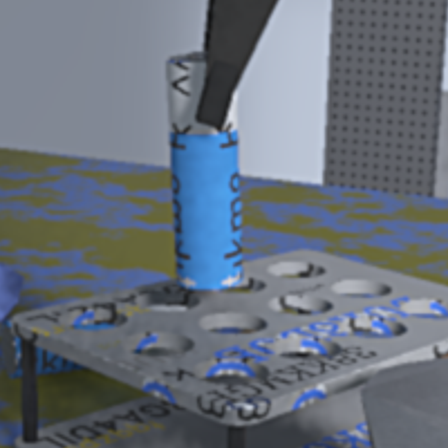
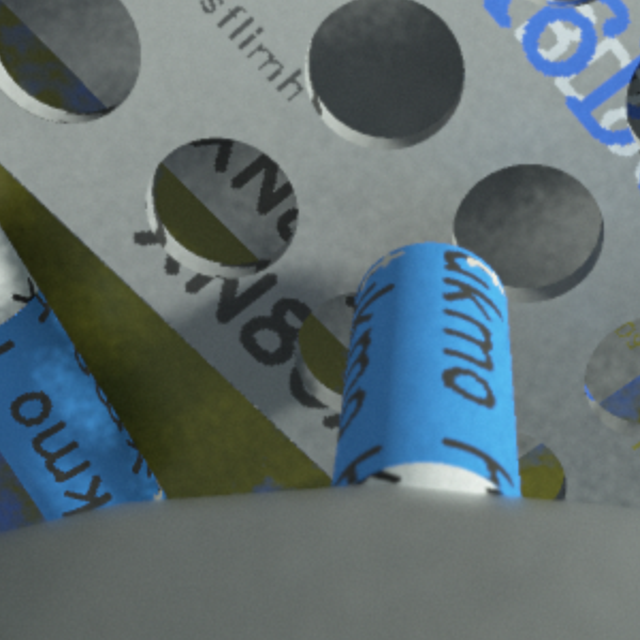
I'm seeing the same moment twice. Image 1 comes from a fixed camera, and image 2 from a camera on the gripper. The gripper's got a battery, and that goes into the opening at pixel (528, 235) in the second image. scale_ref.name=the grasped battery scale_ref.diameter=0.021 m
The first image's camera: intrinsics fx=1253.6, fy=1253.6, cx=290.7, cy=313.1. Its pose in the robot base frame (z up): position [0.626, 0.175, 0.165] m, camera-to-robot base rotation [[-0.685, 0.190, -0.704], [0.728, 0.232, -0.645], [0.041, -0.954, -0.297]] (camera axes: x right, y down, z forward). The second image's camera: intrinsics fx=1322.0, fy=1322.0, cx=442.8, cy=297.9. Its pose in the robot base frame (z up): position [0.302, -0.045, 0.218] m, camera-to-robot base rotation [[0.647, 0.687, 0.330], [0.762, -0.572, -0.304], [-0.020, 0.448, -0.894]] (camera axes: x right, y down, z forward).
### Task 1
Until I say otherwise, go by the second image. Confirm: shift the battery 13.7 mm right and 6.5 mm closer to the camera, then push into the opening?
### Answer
Not yet. Tilt the battery's back end 4 degrees closer to the camera, pivoting on its tip. Then make that move, and push it straight in.
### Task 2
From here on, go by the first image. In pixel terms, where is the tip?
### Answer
(209, 280)
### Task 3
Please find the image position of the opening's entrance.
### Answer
(233, 323)
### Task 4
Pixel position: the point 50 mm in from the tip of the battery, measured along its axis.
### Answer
(203, 123)
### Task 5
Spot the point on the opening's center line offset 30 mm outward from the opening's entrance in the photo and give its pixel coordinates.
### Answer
(235, 229)
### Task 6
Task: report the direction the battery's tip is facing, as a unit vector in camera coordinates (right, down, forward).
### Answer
[0.02, 0.95, 0.32]
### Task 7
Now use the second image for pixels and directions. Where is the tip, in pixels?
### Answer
(430, 308)
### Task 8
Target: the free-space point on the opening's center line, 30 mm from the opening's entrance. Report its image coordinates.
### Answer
(537, 335)
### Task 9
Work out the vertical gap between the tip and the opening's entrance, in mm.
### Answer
9.8 mm
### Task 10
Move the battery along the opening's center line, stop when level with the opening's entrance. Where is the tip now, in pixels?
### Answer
(432, 277)
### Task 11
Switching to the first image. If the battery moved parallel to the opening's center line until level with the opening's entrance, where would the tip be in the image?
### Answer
(209, 310)
